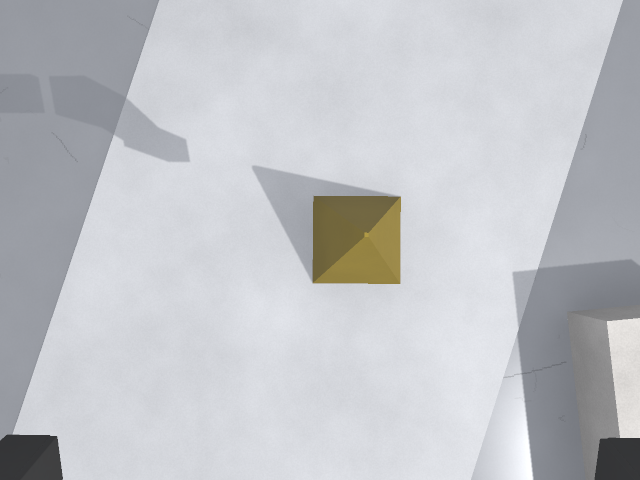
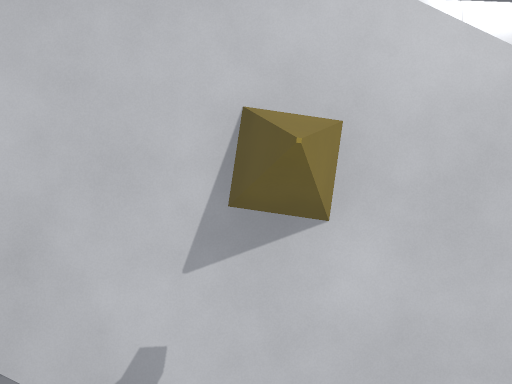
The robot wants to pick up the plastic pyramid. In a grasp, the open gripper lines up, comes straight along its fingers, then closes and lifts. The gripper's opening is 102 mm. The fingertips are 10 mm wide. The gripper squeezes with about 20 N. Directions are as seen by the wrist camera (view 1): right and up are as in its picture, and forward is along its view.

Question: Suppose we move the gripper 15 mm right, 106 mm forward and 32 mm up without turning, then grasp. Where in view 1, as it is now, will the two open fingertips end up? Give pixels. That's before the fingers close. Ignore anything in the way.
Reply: (232, 264) and (493, 264)

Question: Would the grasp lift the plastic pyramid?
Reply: No.

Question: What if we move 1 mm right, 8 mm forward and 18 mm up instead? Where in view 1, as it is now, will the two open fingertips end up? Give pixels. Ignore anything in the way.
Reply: (86, 355) and (583, 356)

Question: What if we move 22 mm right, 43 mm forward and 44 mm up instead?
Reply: (218, 229) and (595, 229)
